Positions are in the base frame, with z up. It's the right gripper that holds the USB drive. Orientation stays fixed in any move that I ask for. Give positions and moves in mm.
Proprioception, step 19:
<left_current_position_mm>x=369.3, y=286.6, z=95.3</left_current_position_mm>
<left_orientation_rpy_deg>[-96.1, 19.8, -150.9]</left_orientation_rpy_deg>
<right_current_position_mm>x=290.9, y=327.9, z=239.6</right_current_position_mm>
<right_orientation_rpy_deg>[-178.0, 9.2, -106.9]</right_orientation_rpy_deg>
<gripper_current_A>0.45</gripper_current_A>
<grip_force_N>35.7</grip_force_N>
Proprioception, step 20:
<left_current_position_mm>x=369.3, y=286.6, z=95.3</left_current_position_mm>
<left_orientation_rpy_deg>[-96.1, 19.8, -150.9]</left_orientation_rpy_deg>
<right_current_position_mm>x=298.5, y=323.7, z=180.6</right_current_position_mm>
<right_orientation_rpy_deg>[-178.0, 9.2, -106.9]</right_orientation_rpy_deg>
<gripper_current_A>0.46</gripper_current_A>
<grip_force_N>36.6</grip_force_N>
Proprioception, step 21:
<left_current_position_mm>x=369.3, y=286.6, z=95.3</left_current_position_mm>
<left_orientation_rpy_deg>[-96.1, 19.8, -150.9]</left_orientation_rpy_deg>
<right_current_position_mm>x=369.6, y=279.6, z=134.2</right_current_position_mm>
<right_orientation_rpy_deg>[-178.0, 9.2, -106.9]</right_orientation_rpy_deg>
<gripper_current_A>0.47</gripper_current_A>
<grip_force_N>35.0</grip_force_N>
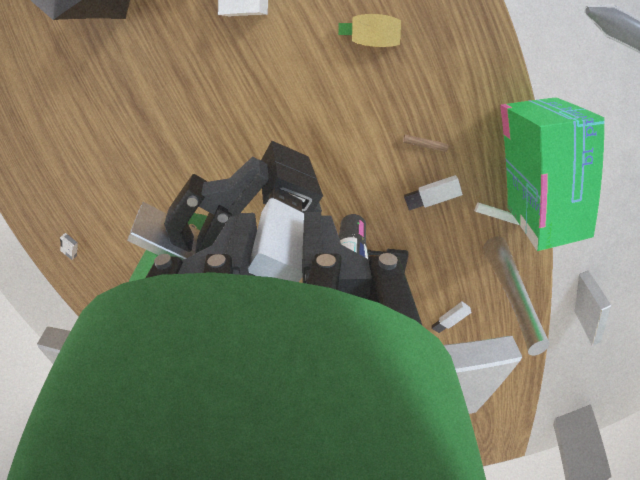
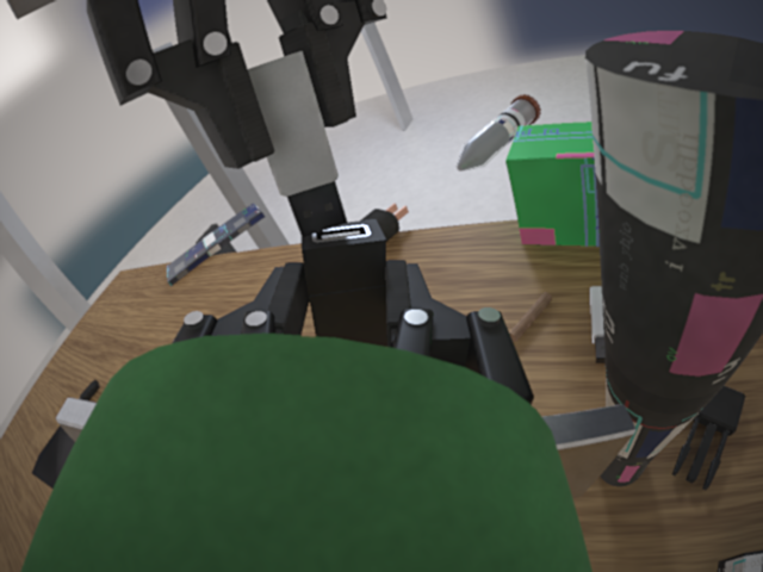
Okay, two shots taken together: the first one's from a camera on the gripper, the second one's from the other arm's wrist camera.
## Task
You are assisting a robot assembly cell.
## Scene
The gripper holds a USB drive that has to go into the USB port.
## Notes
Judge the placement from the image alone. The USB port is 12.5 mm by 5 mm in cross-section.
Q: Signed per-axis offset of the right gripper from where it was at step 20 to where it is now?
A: x=71.1, y=-44.1, z=-46.4

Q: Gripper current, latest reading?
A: 0.47 A
